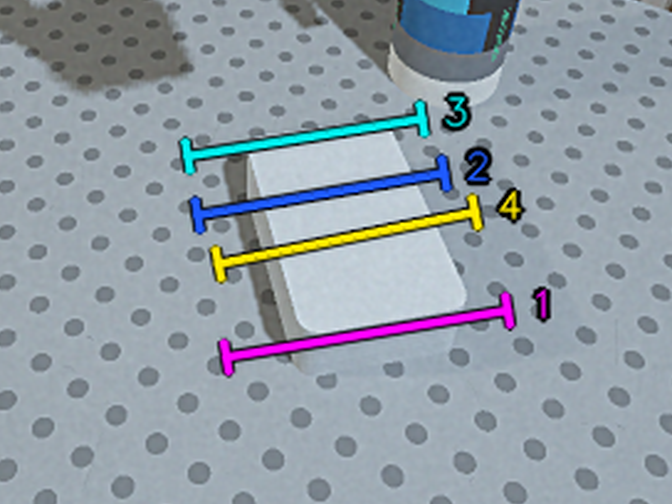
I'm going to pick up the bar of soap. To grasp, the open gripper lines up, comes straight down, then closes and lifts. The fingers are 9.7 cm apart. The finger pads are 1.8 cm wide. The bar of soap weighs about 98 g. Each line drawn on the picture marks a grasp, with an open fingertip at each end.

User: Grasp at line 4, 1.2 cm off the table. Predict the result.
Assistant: It's held firmly, and lifts cleanly.
